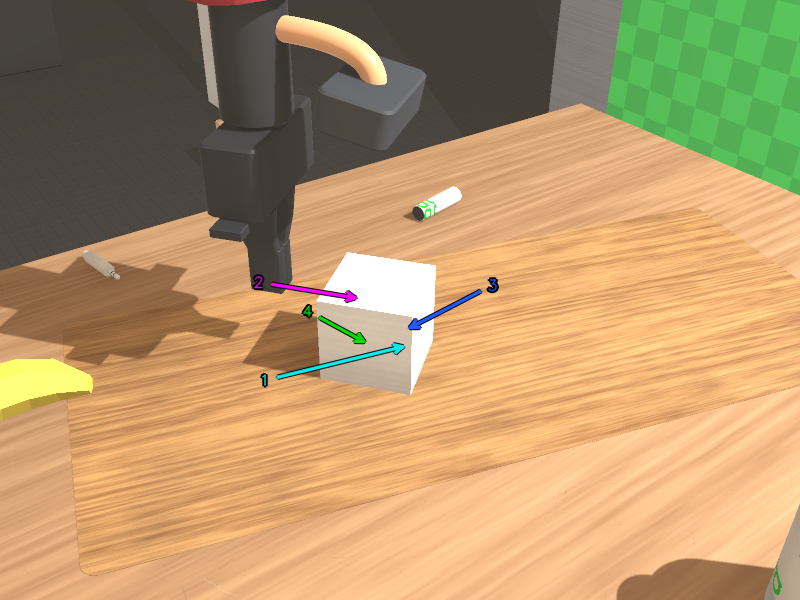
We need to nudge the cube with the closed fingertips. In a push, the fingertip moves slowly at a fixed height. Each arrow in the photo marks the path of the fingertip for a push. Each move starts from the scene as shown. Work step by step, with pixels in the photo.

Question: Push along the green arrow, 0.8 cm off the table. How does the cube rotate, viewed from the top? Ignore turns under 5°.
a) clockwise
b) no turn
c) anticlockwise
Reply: Center of mass: [378, 321]
Path: [320, 317] to [363, 341]
The line of the push goes through the center of mass.
That leaves almost no lever to turn it.
Answer: b

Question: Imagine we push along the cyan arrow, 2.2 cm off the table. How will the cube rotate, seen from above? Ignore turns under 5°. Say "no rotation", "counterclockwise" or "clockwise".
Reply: Center of mass: [378, 321]
Path: [278, 377] to [402, 346]
Looking along the push, its line passes 2.0 cm right of the center of mass.
Pushing on the right turns it counterclockwise.
Answer: counterclockwise
